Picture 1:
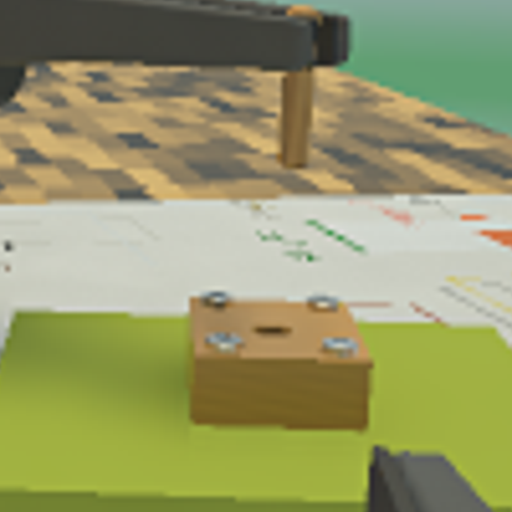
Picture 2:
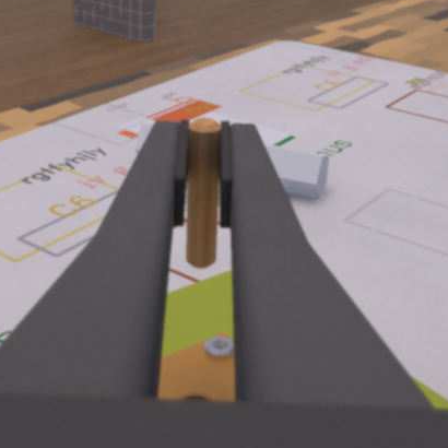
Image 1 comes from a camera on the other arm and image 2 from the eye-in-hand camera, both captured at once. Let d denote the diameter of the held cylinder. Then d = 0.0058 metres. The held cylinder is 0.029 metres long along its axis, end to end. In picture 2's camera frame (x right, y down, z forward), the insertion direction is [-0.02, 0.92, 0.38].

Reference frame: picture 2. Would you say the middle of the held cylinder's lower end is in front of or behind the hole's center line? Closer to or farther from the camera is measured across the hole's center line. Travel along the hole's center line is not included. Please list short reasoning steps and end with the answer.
Picture 2: tip at (200, 263), hole at (195, 405)
Picture 1: tip at (292, 167), hole at (271, 330)
Let g be the gap along the axis, d the offset away from picture 2's camera, and s the offset to the right in picture 2
s ≈ 0.1 mm
In picture 2 it looks 25.9 mm out along the axis: 0.78 g + 0.63 d = 25.9
In picture 1 it looks 30.3 mm out along the axis: 0.97 g - 0.13 d - 0.21 s = 30.3
Solving: g = 31.5 mm, d = 2.1 mm
Answer: behind
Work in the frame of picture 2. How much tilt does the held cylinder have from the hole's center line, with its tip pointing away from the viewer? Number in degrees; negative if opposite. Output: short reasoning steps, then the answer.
If it were straight, the held cylinder would be seen about 60° from end-on
It's seen about 60° from end-on
Its upper end leans 60 - 60 = 0°
Answer: 0
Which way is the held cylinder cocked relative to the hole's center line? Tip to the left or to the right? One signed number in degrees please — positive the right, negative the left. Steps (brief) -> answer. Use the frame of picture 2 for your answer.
Tip at (200, 263)
20 mm back along its center line: (203, 167)
If it were straight, that would be at (203, 167)
The difference has a component of 0.0 px to the left
At about 5.51 px/mm, that's 0.0 / 5.51 = 0.0 mm
Its upper end leans asin(0.0 / 20) = 0° that way
Answer: 0
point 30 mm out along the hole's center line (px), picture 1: (282, 174)
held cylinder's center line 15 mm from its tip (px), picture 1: (298, 85)
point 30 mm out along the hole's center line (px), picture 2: (199, 276)
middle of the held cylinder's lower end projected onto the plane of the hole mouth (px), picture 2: (196, 398)
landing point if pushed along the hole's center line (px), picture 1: (281, 332)
